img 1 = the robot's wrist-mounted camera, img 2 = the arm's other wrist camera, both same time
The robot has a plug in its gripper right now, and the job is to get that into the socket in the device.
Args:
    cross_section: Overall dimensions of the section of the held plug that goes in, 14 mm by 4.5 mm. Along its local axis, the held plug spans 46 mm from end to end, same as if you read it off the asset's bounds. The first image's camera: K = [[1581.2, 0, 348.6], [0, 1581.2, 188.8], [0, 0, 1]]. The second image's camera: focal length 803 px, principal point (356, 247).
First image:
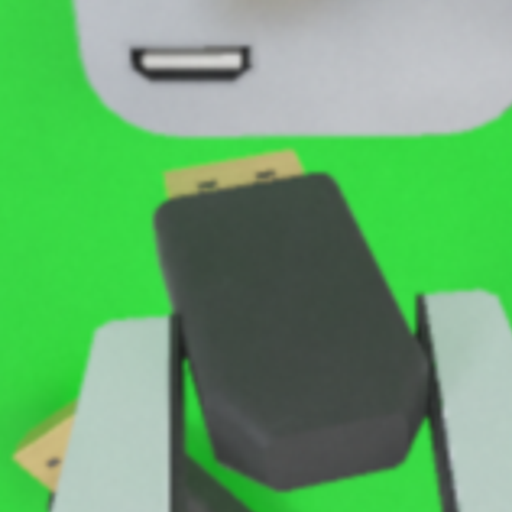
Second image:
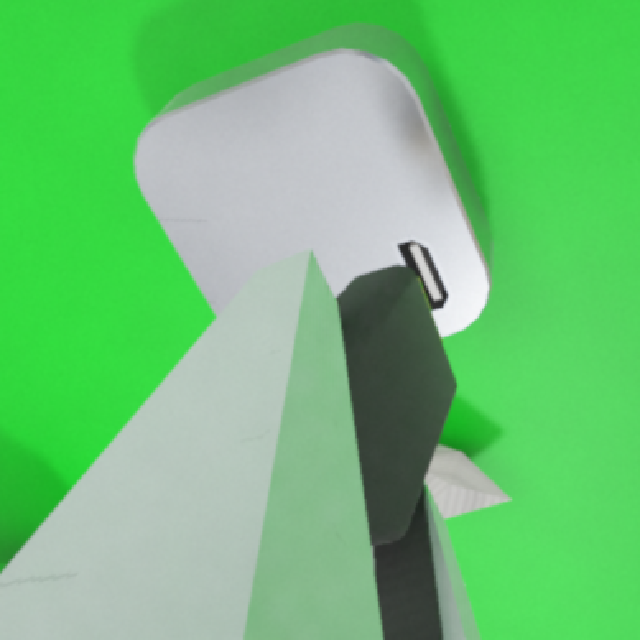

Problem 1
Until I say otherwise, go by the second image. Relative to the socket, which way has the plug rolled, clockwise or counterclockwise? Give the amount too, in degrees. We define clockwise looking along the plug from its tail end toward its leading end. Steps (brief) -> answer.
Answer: Across its leading end, its midline runs from (399, 268) to (433, 358)
Matched to the socket, that would run from (400, 267) to (432, 358)
So it's rolled about 1° counterclockwise
Answer: counterclockwise, 1°

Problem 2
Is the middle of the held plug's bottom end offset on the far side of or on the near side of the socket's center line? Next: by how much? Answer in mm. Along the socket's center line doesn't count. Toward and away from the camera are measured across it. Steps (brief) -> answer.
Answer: The second image: leading end at (416, 313), socket at (425, 275)
The first image: leading end at (230, 177), socket at (191, 64)
Let g be the gap along the axis, d the offset away from the second image's camera, and s the offset to the right in the second image
s ≈ -0.3 mm
In the second image it looks 5.5 mm out along the axis: 0.55 g + 0.84 d = 5.5
In the first image it looks 6.9 mm across the axis (right is positive): -0.97 d - 0.23 s = 6.9
Solving: g = 20.8 mm, d = -7.0 mm
Answer: near side, 7.0 mm

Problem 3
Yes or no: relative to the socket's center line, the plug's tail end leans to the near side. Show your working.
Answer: Leading end at (416, 313)
30 mm back along its center line: (361, 409)
If it were straight, that would be at (389, 472)
The difference has a component of 48.9 px to the near side
At about 6.69 px/mm, that's 48.9 / 6.69 = 7.3 mm
Its tail end leans asin(7.3 / 30) = 14° that way, so its leading end points to the far side
Answer: yes

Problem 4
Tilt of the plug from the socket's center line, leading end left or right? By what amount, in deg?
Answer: right, 8°
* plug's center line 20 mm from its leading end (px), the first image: (270, 280)
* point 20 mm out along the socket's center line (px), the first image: (170, 150)
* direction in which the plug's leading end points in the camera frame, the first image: [-0.26, -0.50, 0.83]
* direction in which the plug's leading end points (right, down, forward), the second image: [0.27, -0.26, 0.93]
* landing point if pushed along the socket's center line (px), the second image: (429, 240)
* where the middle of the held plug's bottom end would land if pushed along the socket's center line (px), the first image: (245, 87)

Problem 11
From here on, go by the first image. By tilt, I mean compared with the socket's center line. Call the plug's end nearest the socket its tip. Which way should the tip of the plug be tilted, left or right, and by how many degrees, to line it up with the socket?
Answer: Right, 16 degrees

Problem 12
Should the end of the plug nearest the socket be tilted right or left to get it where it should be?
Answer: right
